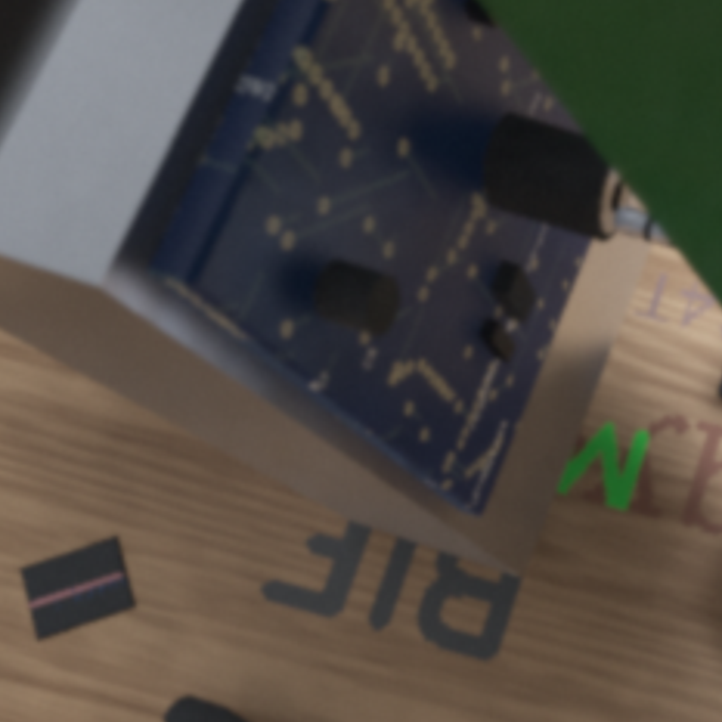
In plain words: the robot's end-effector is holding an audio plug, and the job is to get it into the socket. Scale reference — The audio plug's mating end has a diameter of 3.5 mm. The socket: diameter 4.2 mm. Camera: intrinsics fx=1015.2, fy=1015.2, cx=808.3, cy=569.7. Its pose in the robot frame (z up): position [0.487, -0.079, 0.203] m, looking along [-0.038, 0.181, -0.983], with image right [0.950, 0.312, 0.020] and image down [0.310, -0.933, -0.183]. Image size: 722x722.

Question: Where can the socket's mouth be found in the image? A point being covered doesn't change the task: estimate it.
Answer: (616, 196)
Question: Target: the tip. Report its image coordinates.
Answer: (617, 217)
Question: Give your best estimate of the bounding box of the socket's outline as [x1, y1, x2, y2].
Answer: [609, 179, 622, 212]
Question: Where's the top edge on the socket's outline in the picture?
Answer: (620, 179)
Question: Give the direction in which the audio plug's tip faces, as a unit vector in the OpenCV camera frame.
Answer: [-0.95, -0.30, 0.07]
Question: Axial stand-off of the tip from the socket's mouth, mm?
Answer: 1.2 mm
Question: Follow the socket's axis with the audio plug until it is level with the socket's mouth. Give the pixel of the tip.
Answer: (608, 214)
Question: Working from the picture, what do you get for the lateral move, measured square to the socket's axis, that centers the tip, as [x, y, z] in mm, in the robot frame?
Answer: [0.0, 2.8, -0.1]
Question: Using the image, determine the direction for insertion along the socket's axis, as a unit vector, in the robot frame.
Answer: [-1.00, 0.00, 0.00]
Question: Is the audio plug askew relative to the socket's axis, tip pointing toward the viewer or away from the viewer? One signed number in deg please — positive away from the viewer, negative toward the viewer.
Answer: 1.9
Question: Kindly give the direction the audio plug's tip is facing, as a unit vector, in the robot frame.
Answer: [-1.00, 0.00, -0.04]
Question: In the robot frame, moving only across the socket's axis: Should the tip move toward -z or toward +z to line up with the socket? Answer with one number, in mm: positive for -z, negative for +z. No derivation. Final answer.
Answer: 0.1
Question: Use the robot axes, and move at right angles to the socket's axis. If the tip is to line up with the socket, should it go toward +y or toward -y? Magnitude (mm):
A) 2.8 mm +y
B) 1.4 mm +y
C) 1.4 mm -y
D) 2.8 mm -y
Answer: A
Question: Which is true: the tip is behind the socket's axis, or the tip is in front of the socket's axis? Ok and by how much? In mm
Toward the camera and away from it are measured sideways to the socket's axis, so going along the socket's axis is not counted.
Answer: In front, 1.4 mm
